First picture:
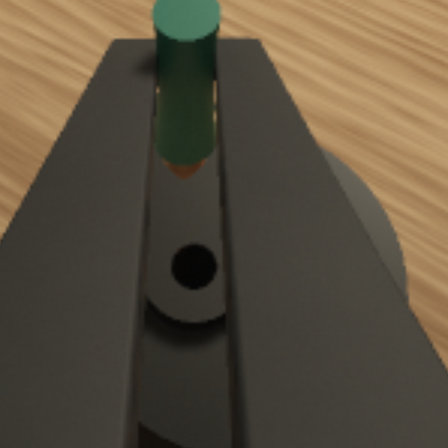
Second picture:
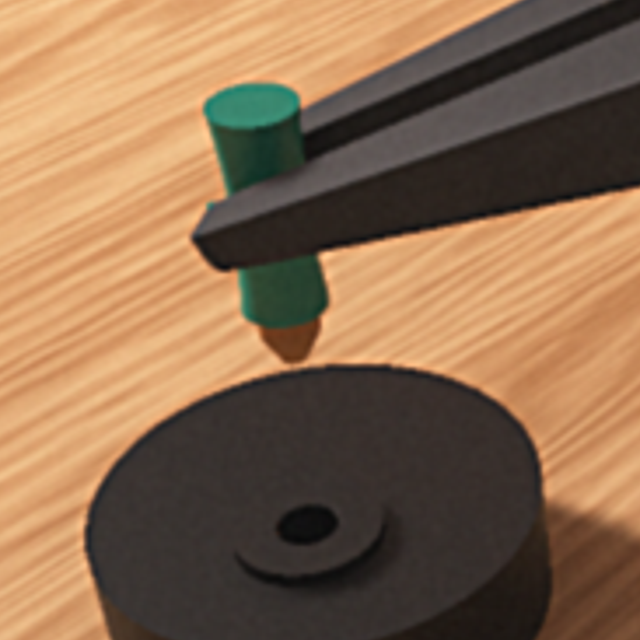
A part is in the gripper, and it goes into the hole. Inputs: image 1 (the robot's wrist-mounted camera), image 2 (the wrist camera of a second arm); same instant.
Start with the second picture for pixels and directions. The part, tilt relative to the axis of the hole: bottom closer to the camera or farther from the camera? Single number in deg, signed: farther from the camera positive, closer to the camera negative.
-0.1

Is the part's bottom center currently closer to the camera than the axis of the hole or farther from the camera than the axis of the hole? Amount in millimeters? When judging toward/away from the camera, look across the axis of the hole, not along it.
closer, 2.8 mm

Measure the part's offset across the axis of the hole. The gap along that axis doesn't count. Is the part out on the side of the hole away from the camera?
No
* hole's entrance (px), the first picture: [194, 266]
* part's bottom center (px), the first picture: [184, 169]
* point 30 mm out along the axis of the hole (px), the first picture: [195, 139]
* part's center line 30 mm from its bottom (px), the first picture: [186, 26]
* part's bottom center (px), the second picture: [294, 356]
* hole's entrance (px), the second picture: [307, 524]
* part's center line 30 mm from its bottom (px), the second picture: [255, 126]
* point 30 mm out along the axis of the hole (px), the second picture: [269, 326]
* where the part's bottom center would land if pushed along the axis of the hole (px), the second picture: [328, 535]
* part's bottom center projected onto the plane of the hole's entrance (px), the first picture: [183, 284]
